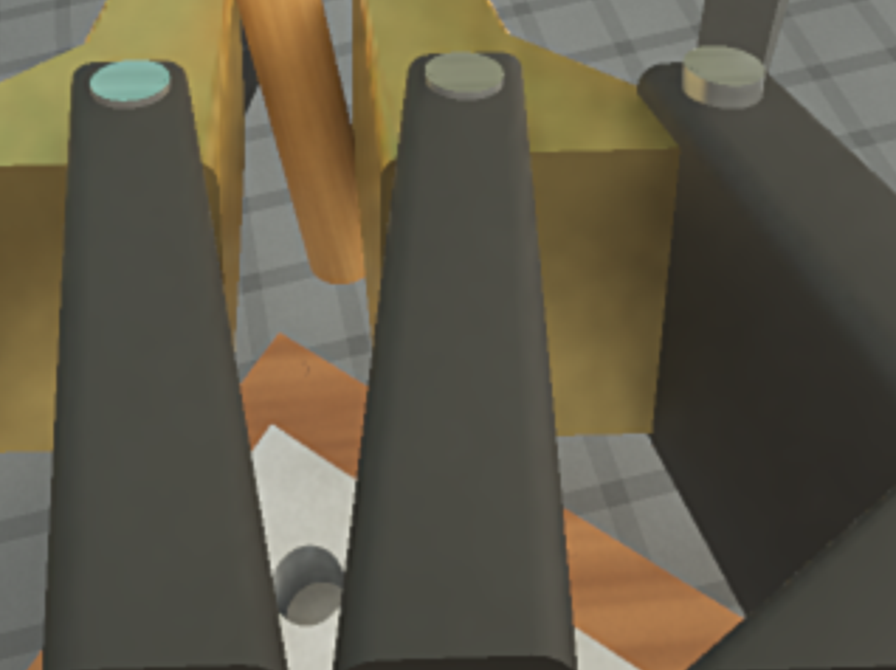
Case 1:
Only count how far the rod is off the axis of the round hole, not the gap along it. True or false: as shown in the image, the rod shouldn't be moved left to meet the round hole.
False
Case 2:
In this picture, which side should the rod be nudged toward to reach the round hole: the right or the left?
It should be nudged toward the left.
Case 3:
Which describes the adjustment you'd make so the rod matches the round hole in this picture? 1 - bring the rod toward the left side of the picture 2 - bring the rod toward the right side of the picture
1
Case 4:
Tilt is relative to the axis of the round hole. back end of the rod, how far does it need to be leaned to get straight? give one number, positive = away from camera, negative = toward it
-11°
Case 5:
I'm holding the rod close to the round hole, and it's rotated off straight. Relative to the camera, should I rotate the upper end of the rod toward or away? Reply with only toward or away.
toward
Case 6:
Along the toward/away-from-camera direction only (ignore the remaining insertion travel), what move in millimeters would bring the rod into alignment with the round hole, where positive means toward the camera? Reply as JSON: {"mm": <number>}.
{"mm": 9.1}
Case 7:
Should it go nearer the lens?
Yes
